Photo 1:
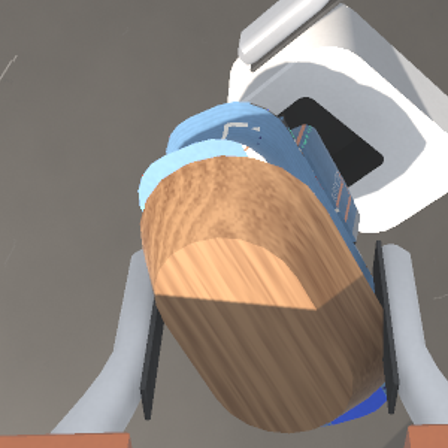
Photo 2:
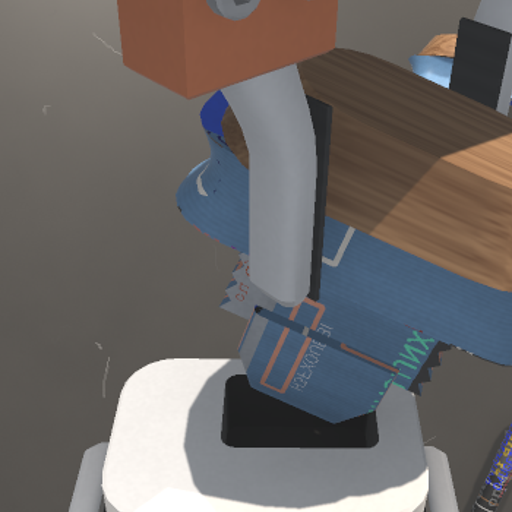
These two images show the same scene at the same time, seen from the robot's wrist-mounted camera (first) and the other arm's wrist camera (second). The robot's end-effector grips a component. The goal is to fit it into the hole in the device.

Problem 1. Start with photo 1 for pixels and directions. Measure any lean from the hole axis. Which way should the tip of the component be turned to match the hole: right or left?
Left
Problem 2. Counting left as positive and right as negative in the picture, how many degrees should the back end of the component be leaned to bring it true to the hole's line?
-10°
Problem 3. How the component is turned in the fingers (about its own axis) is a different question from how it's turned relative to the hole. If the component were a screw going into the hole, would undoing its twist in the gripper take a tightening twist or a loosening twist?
It would take a tightening twist of 29 degrees.
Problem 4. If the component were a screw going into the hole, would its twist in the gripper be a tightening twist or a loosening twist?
It would be a loosening twist of 29 degrees.
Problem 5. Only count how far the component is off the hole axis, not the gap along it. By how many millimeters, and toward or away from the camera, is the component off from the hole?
1.7 mm away from the camera.
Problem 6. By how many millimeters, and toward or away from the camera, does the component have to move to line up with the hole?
1.7 mm toward the camera.
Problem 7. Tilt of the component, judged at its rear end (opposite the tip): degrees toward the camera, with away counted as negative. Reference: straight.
14°
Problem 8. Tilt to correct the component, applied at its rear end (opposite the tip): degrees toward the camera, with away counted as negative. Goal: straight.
-14°
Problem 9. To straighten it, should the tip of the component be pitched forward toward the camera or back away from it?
The tip should be pitched forward toward the camera.
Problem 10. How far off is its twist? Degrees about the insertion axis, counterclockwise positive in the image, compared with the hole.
-15
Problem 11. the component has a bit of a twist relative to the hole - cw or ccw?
cw
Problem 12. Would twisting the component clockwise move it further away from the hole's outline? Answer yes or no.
Yes
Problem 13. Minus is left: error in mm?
-1.9 mm
